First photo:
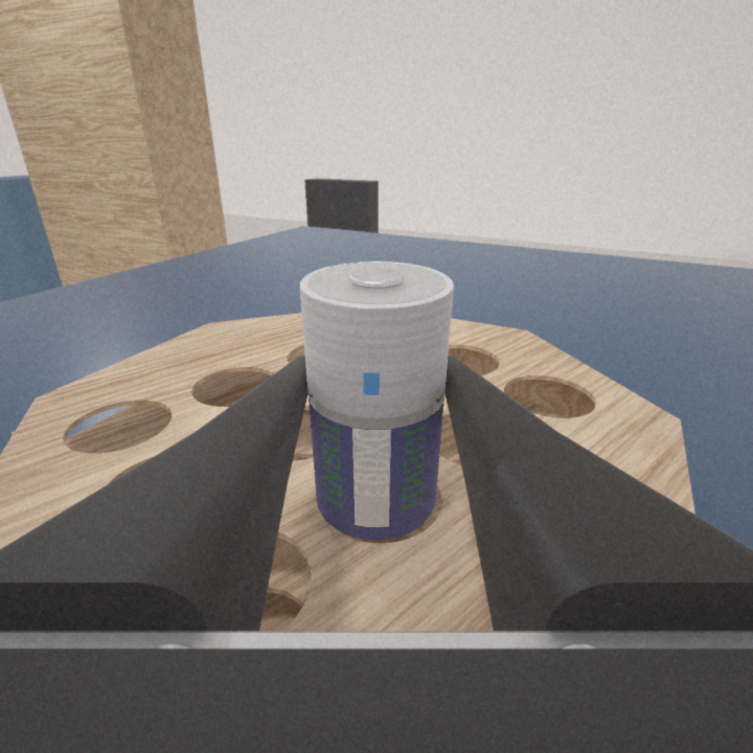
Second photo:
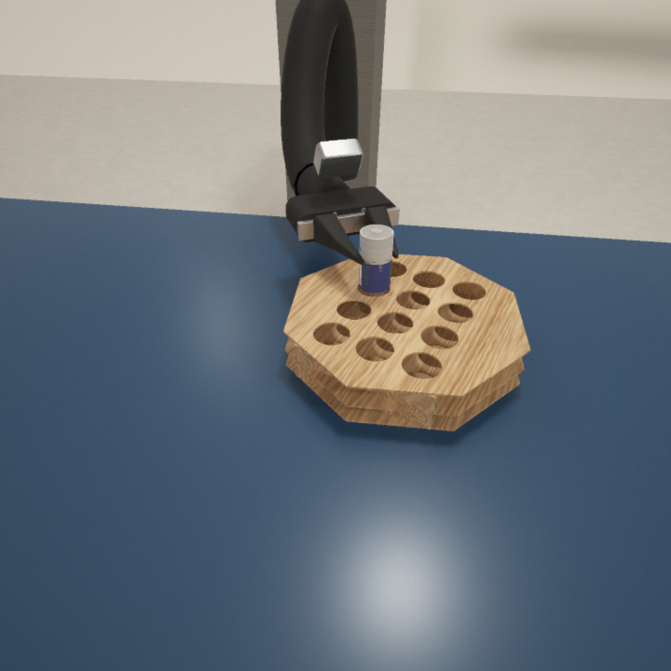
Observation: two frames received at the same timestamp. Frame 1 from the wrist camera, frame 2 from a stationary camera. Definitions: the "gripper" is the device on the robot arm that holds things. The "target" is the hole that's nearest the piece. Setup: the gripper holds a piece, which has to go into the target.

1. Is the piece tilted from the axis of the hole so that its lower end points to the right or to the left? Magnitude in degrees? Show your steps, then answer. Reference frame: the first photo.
Lower end at (376, 494)
50 mm back along its center line: (376, 327)
If it were straight, that would be at (376, 325)
The difference has a component of 0.6 px to the right
At about 4.38 px/mm, that's 0.6 / 4.38 = 0.1 mm
Its rear end leans asin(0.1 / 50) = 0° that way
Answer: 0 degrees
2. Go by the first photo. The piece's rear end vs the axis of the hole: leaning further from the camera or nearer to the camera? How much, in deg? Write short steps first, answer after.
Lower end at (376, 494)
50 mm back along its center line: (376, 327)
If it were straight, that would be at (376, 325)
The difference has a component of 2.0 px nearer to the camera
At about 1.57 px/mm, that's 2.0 / 1.57 = 1.3 mm
Its rear end leans asin(1.3 / 50) = 1° that way, so its lower end points further from the camera
Answer: nearer, 1 degree
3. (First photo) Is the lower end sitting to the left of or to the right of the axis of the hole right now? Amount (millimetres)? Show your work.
Lower end at (376, 494), hole at (380, 496)
Gap along the axis ≈ 1.8 mm
Pushed straight in, it lands at (376, 499)
Its miss has a component of 4.6 px to the left
Scale that way ≈ 3.56 px/mm
Offset = 4.6 / 3.56 = 1.3 mm
Answer: left, 1.3 mm
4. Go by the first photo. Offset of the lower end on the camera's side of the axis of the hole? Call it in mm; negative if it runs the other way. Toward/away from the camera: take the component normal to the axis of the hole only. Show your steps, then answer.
The first photo: lower end at (376, 494), hole at (380, 496)
The second photo: lower end at (374, 285), hole at (373, 287)
Let g be the gap along the axis, d the offset away from the first photo's camera, and s the offset to the right in the first photo
s ≈ -1.3 mm
In the first photo it looks 0.4 mm out along the axis: 0.75 g + 0.66 d = 0.4
In the second photo it looks 2.6 mm out along the axis: 0.84 g - 0.49 d - 0.22 s = 2.6
Solving: g = 1.9 mm, d = -1.5 mm
Answer: 1.5
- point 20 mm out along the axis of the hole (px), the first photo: (381, 437)
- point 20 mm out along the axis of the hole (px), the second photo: (374, 271)
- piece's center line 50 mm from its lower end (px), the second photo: (376, 241)
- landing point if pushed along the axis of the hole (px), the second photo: (374, 286)
